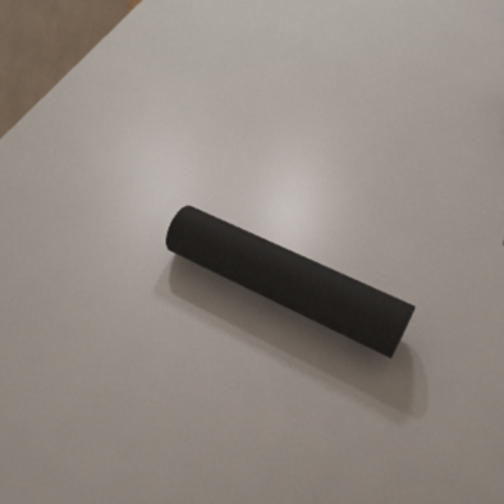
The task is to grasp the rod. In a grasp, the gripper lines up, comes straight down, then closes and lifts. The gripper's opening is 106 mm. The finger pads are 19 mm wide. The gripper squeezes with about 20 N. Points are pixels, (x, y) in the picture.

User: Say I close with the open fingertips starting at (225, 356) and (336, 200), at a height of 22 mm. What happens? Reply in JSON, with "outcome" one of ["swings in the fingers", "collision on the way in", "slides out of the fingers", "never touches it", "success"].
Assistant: {"outcome": "slides out of the fingers"}
